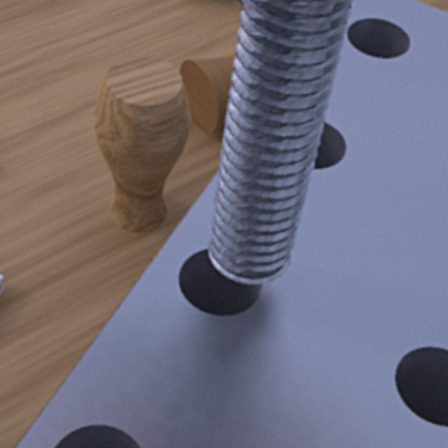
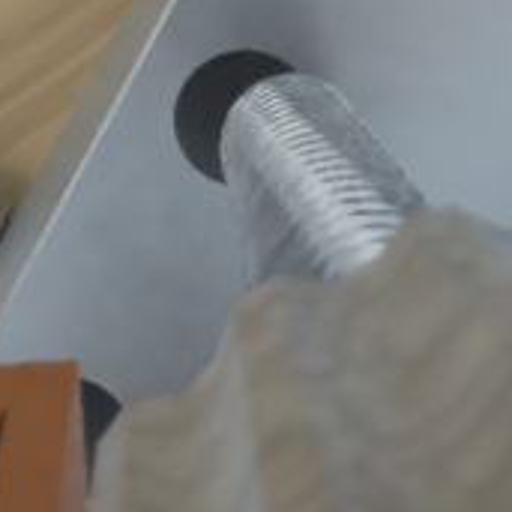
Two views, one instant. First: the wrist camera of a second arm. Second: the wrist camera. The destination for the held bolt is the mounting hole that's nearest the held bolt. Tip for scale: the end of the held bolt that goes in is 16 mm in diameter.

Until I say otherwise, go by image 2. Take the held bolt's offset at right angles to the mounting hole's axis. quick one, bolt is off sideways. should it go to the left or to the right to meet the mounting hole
to the left
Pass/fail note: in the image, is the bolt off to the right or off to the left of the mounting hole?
Off to the right
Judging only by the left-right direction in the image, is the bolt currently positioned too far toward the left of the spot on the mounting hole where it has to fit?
No
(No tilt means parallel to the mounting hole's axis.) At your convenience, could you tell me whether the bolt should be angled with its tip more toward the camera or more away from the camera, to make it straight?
Toward
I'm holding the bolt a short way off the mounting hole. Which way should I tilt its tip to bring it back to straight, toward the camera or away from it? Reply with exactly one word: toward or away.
toward
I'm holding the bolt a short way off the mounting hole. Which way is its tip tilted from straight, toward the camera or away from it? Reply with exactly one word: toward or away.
away
